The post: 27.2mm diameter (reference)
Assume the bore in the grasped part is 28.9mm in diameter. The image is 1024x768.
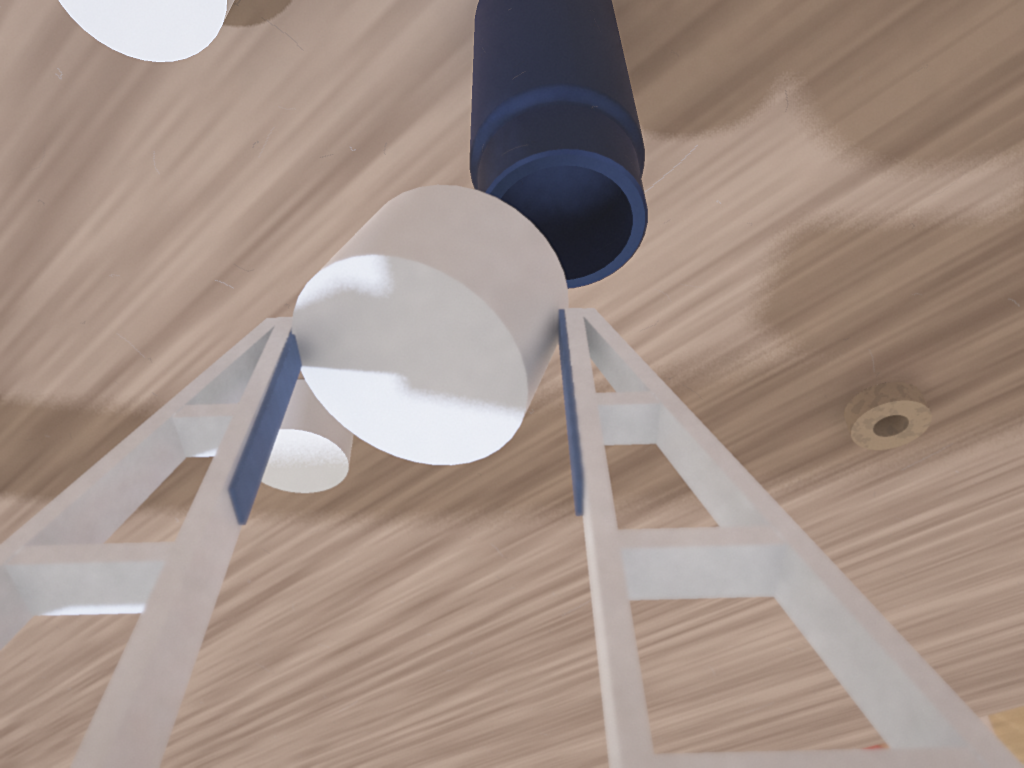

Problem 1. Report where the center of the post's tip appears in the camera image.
[562, 226]
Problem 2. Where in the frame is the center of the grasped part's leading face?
[461, 288]
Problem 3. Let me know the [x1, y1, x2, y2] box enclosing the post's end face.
[480, 154, 644, 288]
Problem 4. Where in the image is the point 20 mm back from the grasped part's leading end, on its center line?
[408, 365]
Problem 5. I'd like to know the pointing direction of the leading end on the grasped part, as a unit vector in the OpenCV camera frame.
[0.30, -0.58, 0.75]
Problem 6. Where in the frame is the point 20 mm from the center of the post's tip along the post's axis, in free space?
[570, 311]
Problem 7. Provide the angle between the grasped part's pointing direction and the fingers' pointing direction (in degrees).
18°
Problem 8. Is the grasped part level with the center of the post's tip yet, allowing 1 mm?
no
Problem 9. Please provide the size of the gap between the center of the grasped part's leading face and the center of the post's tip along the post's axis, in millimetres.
14.7 mm
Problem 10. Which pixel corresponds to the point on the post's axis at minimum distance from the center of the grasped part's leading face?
[568, 287]
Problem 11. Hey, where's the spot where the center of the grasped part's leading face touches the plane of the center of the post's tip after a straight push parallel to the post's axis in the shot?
[464, 227]
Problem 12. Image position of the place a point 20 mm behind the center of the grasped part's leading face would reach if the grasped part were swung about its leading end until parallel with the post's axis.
[457, 389]
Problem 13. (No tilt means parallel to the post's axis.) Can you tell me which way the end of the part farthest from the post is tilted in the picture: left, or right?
Left
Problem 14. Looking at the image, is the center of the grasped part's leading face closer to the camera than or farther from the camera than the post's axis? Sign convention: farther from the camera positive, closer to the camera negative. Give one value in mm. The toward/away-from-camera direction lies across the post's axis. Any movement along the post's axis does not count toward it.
-0.4
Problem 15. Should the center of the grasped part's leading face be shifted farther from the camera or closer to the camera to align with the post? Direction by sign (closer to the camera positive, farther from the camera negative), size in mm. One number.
-0.4
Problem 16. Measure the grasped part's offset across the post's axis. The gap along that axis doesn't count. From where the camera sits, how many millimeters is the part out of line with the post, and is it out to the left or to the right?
15.6 mm, to the left
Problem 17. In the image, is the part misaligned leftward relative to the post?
Yes
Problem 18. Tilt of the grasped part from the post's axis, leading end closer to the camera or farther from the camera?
farther
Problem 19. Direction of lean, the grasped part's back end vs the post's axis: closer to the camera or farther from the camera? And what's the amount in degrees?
closer, 10°
